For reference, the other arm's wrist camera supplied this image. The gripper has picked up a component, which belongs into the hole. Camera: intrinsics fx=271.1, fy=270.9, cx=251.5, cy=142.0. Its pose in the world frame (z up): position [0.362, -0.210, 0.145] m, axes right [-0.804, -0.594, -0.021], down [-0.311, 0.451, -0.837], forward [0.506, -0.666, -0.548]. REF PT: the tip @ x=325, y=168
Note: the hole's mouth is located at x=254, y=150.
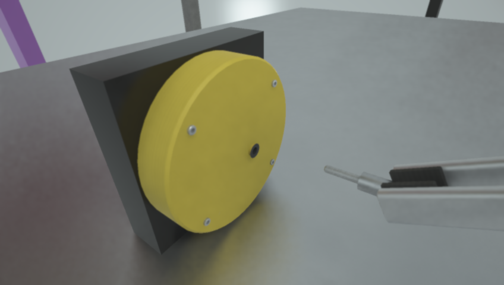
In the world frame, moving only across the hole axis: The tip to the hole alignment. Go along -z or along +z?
-z

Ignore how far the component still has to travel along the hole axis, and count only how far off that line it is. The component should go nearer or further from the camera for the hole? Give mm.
Further, 10.4 mm.

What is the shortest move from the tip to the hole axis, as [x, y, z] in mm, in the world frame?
[0.0, -4.5, -10.7]

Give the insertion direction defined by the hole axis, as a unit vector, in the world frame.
[1.00, 0.00, 0.00]

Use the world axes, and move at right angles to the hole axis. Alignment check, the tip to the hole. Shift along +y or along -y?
-y

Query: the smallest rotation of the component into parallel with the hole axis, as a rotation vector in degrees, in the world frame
[0, -5, 4]

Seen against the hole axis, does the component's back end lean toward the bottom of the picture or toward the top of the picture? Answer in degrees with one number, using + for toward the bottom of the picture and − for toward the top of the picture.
-2
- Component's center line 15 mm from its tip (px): x=354, y=178
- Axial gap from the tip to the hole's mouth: 47.2 mm
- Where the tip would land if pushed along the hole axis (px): x=250, y=139
